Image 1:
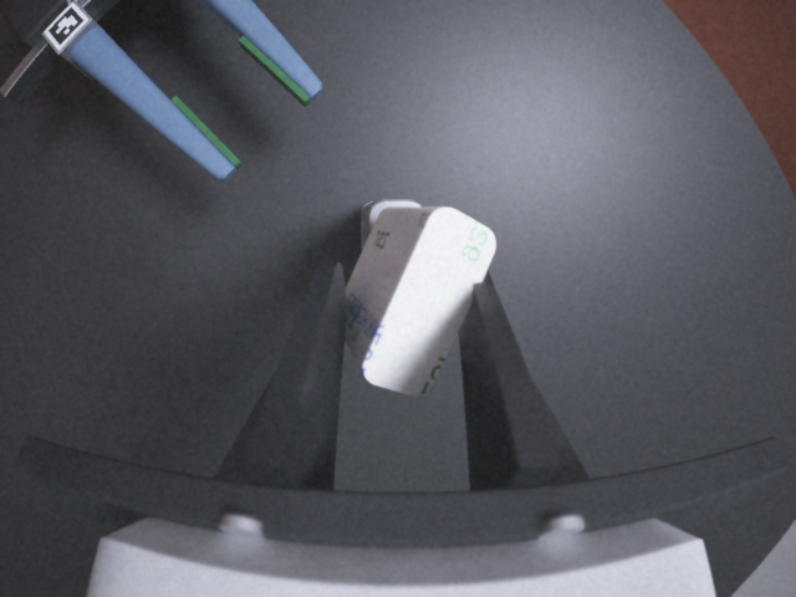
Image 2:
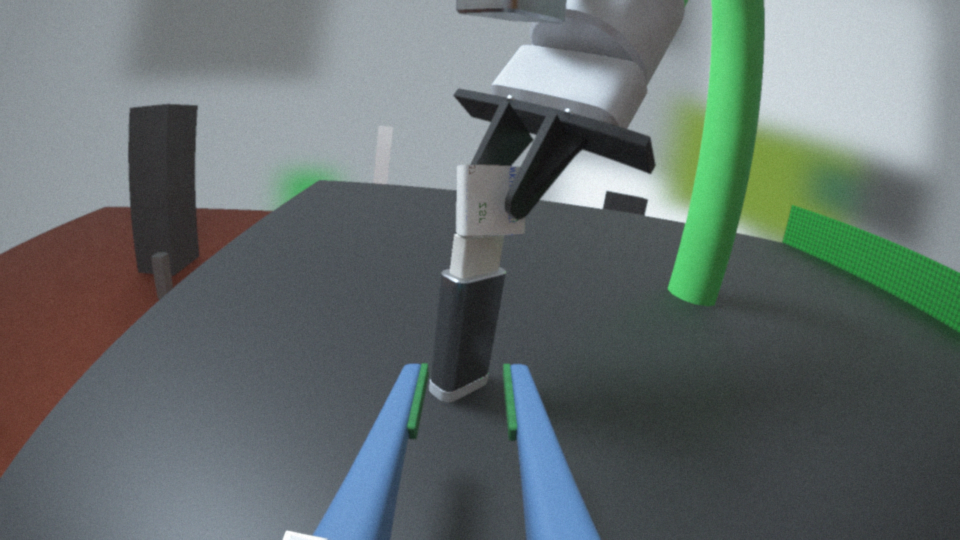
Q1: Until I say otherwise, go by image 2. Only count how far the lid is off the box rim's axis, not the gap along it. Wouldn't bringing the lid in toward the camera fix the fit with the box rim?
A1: No

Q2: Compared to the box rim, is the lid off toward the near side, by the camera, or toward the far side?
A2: Toward the near side, 3.8 mm.

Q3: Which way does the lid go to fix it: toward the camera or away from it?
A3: Away from the camera, 3.8 mm.

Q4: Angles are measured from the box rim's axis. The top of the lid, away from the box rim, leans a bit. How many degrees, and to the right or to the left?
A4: 8° to the left

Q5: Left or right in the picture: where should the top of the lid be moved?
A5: Right

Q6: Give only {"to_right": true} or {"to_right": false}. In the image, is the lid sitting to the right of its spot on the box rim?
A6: {"to_right": true}

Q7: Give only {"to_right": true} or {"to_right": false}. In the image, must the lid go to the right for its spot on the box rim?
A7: {"to_right": false}

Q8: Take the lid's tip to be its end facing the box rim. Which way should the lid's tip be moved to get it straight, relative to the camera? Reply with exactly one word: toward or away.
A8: away
